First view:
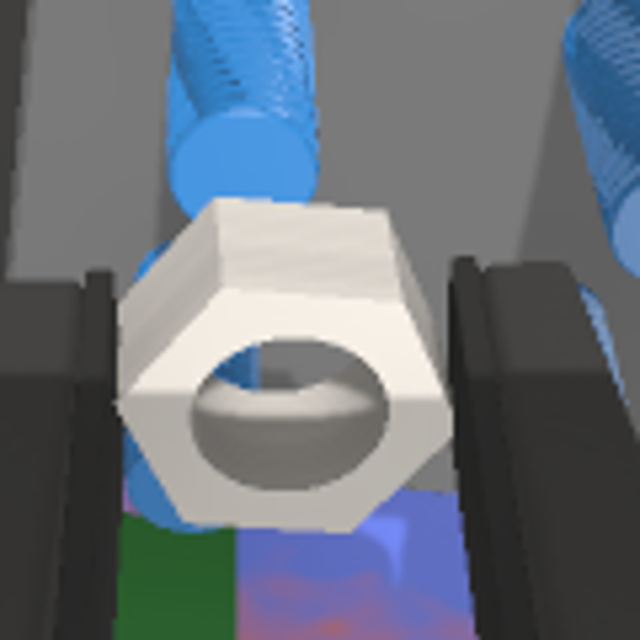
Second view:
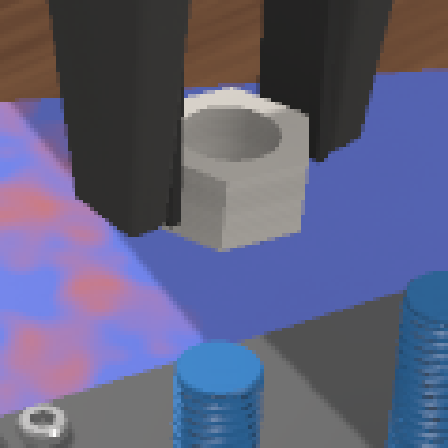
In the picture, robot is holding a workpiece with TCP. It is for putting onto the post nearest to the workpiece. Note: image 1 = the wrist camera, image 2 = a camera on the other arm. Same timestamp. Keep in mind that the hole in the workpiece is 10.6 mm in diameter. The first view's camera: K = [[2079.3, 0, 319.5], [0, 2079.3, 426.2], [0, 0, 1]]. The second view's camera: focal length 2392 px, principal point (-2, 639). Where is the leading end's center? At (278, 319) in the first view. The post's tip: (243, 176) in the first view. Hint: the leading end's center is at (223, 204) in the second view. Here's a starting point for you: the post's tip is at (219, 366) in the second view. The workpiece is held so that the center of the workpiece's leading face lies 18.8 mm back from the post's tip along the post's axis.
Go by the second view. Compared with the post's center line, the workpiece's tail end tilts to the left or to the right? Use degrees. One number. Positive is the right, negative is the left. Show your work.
Leading end at (223, 204)
10 mm back along its center line: (231, 120)
If it were straight, that would be at (226, 121)
The difference has a component of 4.2 px to the right
At about 9.87 px/mm, that's 4.2 / 9.87 = 0.4 mm
Its tail end leans asin(0.4 / 10) = 2° that way, so its leading end points to the left
Answer: 2
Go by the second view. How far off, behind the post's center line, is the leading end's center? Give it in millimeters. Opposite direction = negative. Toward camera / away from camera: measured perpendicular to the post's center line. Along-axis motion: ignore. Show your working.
The second view: leading end at (223, 204), post at (219, 366)
The first view: leading end at (278, 319), post at (243, 176)
Let g be the gap along the axis, d the offset away from the second view's camera, and s the offset to the right in the second view
s ≈ -0.2 mm
In the second view it looks 16.8 mm out along the axis: 0.79 g + 0.62 d = 16.8
In the first view it looks 8.0 mm out along the axis: 0.55 g - 0.66 d + 0.52 s = 8.0
Solving: g = 18.7 mm, d = 3.3 mm
Answer: 3.3
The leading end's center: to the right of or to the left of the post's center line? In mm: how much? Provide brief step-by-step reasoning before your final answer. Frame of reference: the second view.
Leading end at (223, 204), post at (219, 366)
Gap along the axis ≈ 18.8 mm
Pushed straight on, it lands at (217, 347)
Its miss has a component of 2.2 px to the left
Scale that way ≈ 9.16 px/mm
Offset = 2.2 / 9.16 = 0.2 mm
Answer: 0.2 mm left
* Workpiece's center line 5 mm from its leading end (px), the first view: (284, 375)
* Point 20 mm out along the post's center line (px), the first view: (245, 372)
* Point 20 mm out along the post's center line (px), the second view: (225, 213)
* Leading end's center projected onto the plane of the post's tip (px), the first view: (272, 139)
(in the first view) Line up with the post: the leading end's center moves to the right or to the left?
Left
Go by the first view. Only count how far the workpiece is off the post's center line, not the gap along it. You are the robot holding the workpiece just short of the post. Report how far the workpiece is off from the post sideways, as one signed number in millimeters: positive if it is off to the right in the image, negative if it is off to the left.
+1.9 mm
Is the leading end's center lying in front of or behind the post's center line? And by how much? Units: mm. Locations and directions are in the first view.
2.7 mm in front
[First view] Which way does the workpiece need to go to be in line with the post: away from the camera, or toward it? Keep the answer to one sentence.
It needs to go away from the camera.
